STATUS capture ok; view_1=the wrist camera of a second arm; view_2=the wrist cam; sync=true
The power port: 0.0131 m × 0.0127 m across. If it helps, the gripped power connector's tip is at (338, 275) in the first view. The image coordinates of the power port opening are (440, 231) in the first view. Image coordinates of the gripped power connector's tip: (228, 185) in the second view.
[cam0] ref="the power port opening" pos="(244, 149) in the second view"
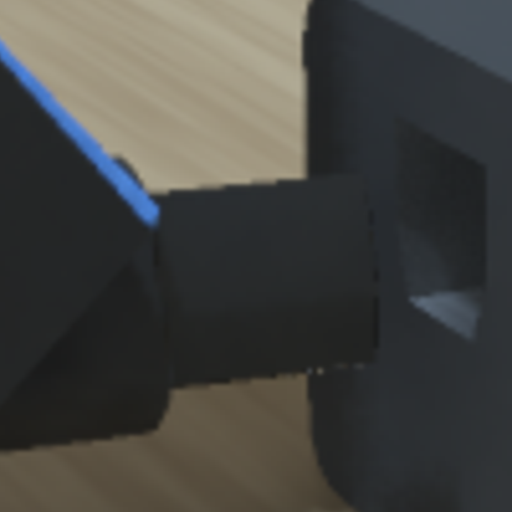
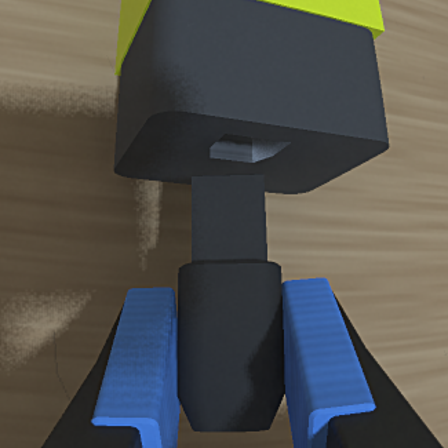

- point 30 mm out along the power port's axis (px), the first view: (22, 301)
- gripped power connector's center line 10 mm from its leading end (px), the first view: (202, 290)
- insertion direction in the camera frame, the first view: [0.88, -0.20, 0.43]
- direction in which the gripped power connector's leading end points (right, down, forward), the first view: [0.88, -0.15, 0.44]
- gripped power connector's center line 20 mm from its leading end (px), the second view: (230, 291)
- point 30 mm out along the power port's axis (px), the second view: (247, 311)
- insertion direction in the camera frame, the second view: [0.01, -0.91, 0.41]
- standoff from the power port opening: 6.5 mm
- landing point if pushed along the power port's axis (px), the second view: (227, 153)
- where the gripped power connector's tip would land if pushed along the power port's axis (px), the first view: (424, 260)
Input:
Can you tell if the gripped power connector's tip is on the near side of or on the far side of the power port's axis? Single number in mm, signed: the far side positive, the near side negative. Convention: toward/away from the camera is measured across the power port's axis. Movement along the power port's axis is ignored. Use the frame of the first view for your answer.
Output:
3.2
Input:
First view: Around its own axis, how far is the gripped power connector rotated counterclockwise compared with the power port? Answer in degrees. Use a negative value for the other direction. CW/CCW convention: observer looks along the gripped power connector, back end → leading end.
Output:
22.8
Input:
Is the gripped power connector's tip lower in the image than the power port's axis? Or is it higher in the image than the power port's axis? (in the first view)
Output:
lower
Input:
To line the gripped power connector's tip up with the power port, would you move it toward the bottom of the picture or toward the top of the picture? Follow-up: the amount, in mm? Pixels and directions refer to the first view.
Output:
up, 1.8 mm
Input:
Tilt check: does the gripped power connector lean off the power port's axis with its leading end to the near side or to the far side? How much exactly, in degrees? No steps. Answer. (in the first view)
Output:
far side, 0.6°
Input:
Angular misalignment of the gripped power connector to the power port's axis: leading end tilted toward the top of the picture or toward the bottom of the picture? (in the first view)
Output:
down
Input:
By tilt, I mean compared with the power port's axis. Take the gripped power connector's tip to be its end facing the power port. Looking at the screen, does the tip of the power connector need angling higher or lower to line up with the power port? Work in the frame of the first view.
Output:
Higher
